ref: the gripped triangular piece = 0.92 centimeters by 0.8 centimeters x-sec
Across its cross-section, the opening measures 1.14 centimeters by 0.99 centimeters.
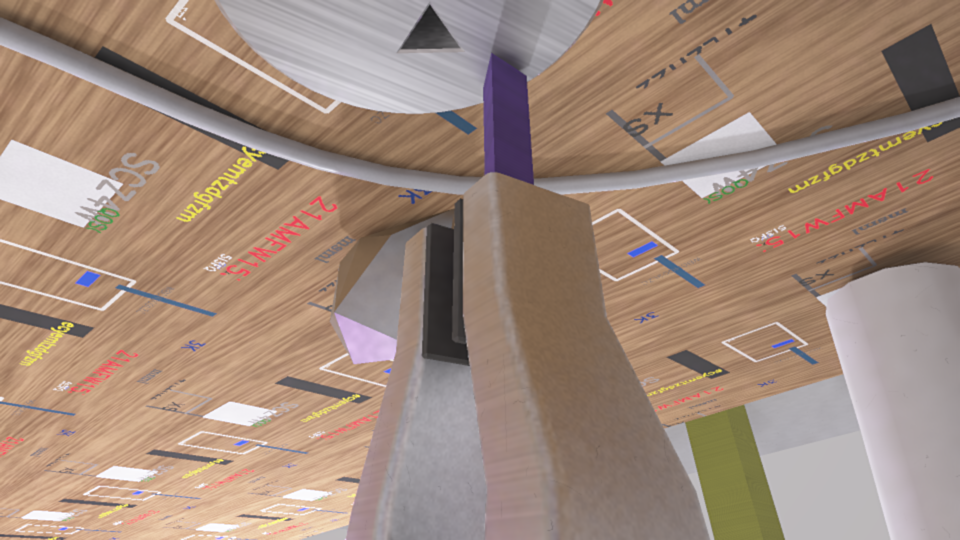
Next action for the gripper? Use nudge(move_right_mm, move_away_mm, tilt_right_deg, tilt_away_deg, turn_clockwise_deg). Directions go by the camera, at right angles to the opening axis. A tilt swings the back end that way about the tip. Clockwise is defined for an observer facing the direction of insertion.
nudge(-12.4, -10.2, 4, 0, 23)
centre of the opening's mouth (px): (430, 36)
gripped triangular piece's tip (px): (500, 72)
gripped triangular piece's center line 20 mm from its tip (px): (503, 151)
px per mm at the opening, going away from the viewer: 4.5
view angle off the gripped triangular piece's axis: 43°
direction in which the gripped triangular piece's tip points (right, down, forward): [-0.01, -0.86, 0.50]
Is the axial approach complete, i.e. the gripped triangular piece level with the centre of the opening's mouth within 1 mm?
yes
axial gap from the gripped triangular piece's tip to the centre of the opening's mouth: 0 mm
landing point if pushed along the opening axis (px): (500, 71)
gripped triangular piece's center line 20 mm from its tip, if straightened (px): (511, 150)
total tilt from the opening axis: 4°
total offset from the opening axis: 16 mm
